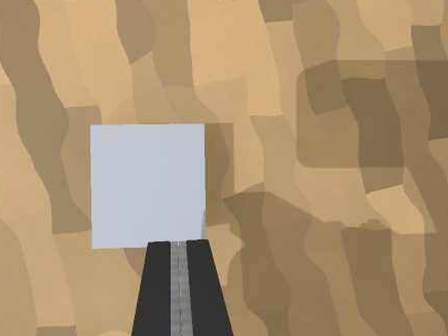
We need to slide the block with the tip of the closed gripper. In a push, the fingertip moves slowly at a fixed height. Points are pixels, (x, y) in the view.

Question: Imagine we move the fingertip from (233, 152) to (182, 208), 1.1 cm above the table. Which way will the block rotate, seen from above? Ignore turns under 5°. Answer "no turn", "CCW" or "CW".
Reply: CW
